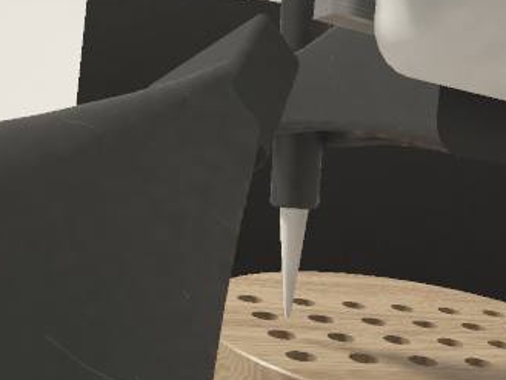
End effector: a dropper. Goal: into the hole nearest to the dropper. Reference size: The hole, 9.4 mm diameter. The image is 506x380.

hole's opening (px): [282, 334]
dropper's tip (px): [287, 316]
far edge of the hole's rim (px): [282, 330]
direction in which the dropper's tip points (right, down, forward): [-0.07, 0.99, 0.15]
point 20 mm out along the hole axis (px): [291, 272]
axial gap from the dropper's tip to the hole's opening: 6.5 mm
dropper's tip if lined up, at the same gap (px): [285, 314]
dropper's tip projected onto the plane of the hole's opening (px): [284, 336]
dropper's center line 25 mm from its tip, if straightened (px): [299, 238]
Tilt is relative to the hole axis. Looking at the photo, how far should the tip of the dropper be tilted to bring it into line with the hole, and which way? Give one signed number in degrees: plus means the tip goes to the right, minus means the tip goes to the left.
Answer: -5°
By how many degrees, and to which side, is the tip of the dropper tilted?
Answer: 5° to the right
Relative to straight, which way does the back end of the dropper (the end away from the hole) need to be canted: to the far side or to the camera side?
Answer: Camera side
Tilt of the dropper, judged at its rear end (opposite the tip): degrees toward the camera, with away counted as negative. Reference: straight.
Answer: -2°
